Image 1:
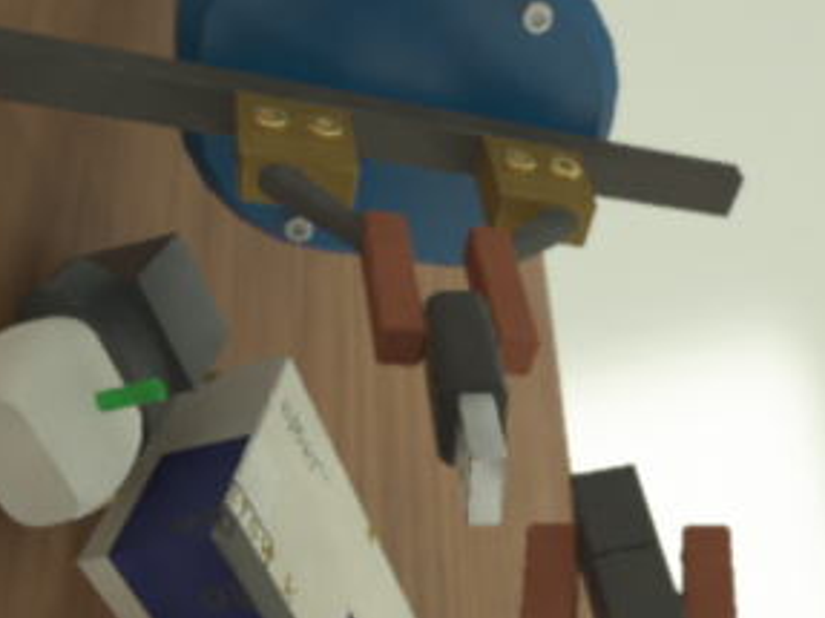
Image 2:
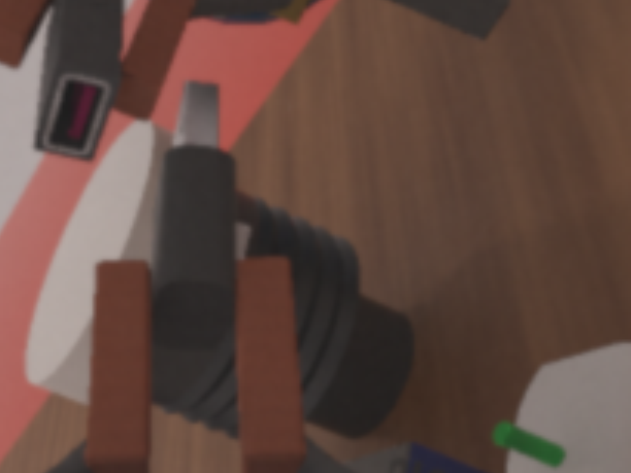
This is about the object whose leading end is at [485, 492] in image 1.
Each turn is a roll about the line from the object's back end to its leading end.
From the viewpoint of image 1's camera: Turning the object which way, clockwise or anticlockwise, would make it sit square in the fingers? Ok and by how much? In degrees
clockwise, 8 degrees

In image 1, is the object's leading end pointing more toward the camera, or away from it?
toward

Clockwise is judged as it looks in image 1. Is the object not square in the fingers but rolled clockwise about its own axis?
no

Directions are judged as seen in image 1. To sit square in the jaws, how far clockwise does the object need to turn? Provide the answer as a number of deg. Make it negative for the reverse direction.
8
